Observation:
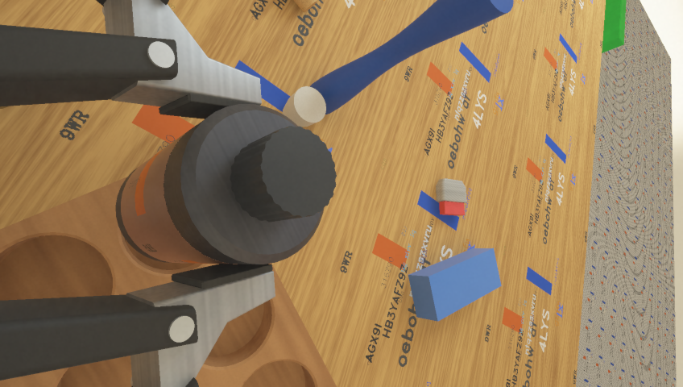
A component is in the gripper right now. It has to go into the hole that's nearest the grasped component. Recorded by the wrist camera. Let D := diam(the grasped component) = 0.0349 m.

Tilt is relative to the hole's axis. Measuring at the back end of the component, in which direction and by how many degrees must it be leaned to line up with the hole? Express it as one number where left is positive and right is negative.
+14.6°

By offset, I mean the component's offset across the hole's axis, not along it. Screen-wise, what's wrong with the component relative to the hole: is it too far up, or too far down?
It's too far up on the screen.

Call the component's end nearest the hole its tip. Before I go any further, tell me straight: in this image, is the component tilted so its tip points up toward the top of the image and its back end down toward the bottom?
No

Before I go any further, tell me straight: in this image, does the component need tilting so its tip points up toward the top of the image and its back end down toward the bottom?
Yes

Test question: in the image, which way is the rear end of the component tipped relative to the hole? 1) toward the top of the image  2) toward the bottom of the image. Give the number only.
1

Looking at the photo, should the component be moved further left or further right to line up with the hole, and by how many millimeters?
Further right, 3 mm
